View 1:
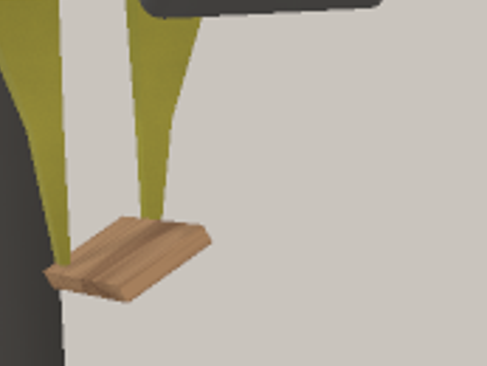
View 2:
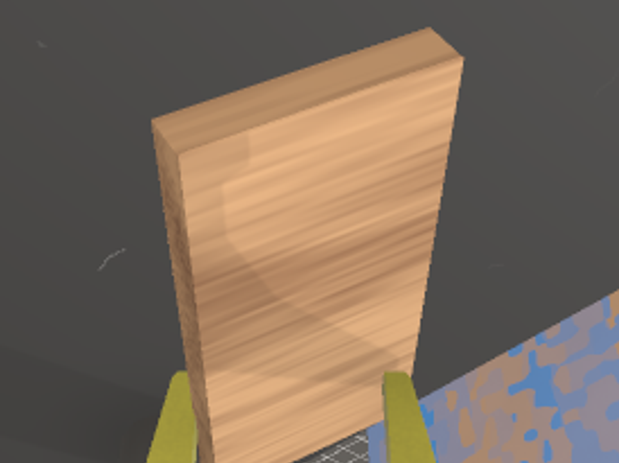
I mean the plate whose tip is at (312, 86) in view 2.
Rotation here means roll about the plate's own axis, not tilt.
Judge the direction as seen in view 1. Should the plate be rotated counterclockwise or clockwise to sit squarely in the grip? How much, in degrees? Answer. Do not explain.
28.8° clockwise
